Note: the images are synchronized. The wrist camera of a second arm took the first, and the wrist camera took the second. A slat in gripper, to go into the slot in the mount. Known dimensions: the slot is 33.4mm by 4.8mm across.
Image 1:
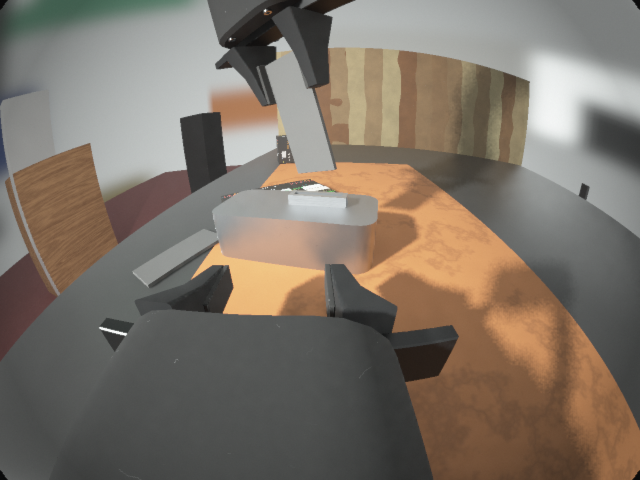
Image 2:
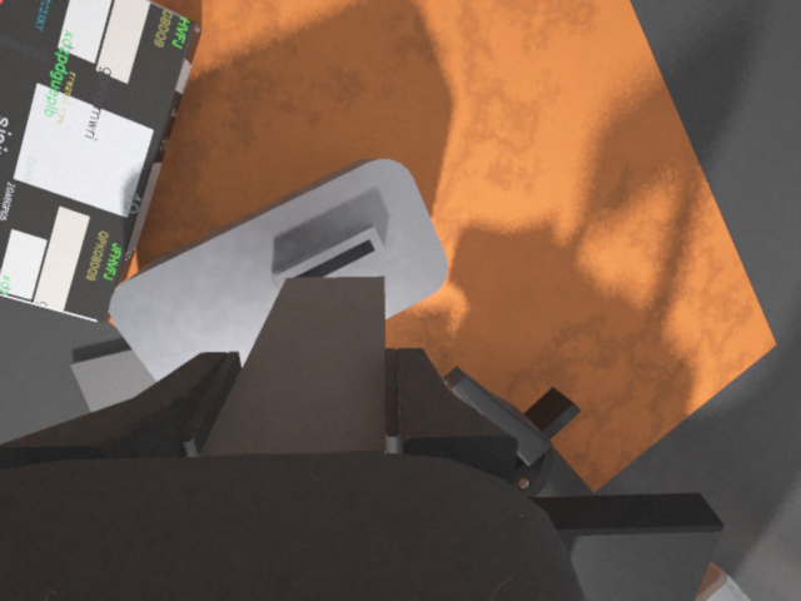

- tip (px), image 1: (316, 171)
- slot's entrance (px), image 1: (318, 193)
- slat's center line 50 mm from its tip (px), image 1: (295, 98)
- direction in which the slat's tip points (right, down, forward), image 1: [0.26, 0.85, 0.46]
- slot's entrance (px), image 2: (330, 266)
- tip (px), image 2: (336, 280)
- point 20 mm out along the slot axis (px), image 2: (336, 279)
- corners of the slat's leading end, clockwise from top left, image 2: (286, 277), (384, 276), (385, 283), (287, 285)
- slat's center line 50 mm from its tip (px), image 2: (315, 365)
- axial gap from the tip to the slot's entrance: 16.1 mm
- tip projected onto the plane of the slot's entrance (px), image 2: (331, 269)
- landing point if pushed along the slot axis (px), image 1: (317, 194)
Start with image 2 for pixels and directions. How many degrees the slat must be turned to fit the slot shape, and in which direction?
23° counterclockwise
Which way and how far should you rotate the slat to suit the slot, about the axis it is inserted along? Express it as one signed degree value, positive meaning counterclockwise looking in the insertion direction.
+23°
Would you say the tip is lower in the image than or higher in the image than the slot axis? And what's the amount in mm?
lower, 1.3 mm
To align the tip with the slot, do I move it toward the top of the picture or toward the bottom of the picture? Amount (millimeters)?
up, 1.3 mm
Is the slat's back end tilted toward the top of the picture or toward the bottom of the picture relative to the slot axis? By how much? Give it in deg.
down, 8°
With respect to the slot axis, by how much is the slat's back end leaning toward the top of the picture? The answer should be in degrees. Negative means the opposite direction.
-8
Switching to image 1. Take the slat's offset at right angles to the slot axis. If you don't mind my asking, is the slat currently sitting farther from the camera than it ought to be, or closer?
closer
